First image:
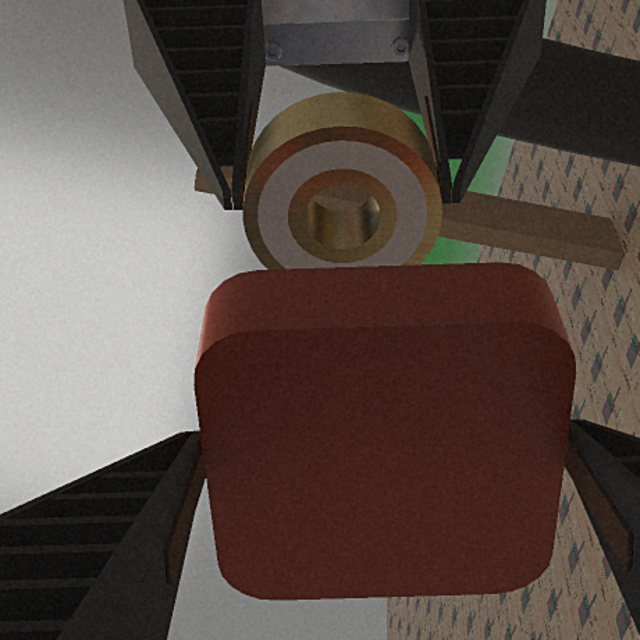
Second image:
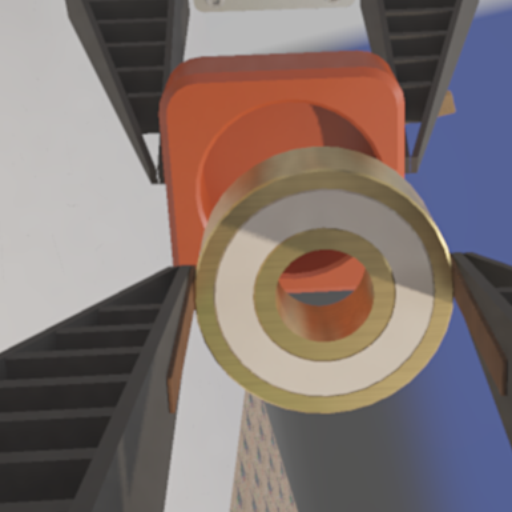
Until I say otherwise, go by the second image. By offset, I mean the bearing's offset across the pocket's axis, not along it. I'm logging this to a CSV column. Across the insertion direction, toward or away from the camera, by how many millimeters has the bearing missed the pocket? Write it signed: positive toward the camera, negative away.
6
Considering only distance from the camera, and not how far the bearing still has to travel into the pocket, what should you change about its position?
Move it farther from the camera
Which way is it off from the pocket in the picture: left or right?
Right
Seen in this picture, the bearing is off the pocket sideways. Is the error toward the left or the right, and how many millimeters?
Toward the right, 4 mm
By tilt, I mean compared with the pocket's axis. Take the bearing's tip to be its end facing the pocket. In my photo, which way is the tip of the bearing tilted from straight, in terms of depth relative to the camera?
Away from the camera
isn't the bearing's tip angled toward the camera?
no
